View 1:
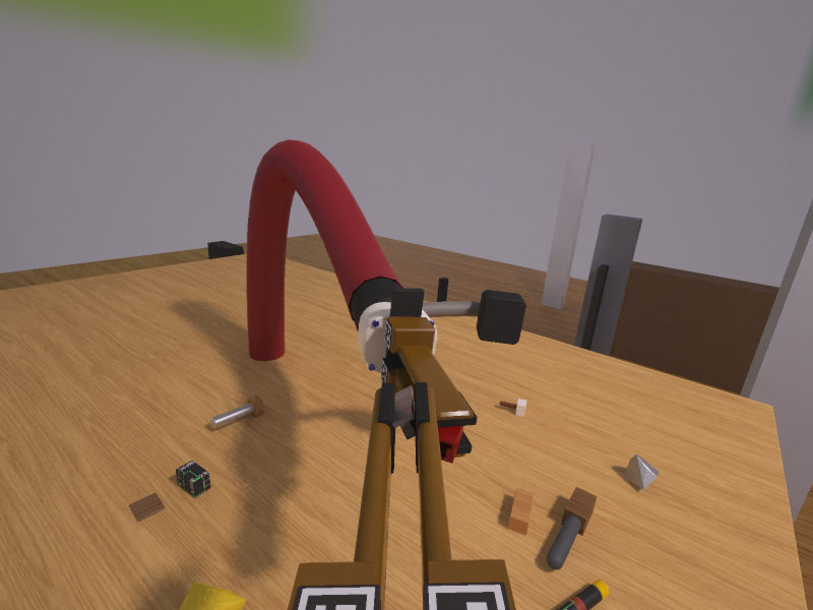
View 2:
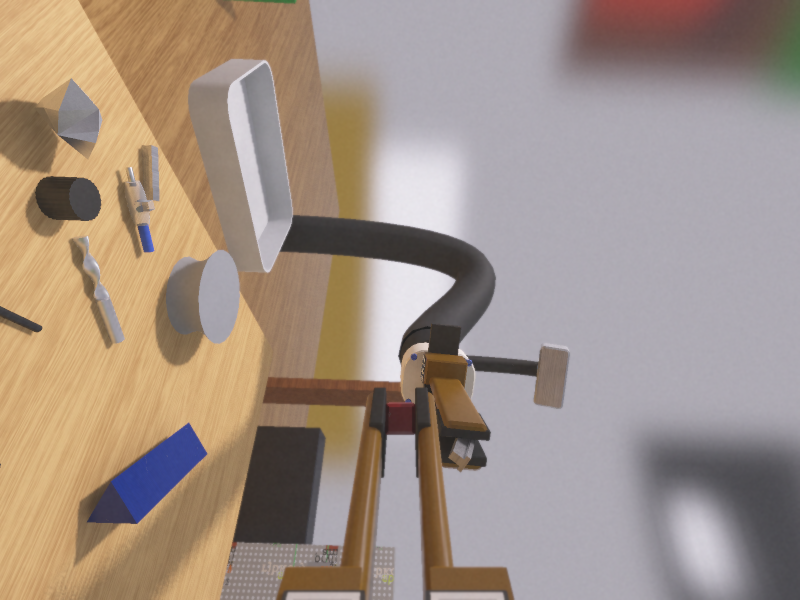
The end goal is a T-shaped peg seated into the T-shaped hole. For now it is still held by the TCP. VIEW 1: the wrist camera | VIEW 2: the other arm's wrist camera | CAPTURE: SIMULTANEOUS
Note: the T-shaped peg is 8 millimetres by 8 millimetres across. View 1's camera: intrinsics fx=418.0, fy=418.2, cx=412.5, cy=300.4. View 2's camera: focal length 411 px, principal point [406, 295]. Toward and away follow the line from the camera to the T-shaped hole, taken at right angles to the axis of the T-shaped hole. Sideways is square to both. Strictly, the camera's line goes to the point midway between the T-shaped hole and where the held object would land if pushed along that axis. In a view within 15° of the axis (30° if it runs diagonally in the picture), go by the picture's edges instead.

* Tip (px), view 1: [407, 397]
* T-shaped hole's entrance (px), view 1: [442, 450]
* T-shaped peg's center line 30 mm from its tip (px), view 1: [406, 420]
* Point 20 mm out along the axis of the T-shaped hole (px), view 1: [431, 478]
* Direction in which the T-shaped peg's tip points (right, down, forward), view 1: [-0.01, -0.06, 1.00]
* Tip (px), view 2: [458, 460]
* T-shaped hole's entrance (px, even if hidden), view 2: [401, 416]
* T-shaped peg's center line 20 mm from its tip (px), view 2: [463, 442]
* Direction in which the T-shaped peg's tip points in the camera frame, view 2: [-0.26, 0.04, -0.97]
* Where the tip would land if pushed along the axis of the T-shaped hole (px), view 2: [459, 461]
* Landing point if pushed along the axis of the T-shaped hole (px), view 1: [410, 393]
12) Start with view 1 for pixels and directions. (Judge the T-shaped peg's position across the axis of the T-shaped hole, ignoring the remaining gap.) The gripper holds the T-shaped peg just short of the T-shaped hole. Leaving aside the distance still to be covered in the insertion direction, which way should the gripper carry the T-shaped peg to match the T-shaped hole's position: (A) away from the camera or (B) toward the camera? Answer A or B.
A
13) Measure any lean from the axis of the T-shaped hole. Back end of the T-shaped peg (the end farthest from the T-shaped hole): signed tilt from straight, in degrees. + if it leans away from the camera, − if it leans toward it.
-19°
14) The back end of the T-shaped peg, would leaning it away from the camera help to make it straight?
Yes
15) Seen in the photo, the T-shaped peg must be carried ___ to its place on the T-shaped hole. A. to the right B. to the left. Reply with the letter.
A
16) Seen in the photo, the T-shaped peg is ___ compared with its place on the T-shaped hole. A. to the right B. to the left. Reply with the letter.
B
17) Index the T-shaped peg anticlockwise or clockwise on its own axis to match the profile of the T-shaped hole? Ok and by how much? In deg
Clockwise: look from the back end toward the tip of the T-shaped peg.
Clockwise, 35°
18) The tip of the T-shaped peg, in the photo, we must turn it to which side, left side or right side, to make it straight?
right
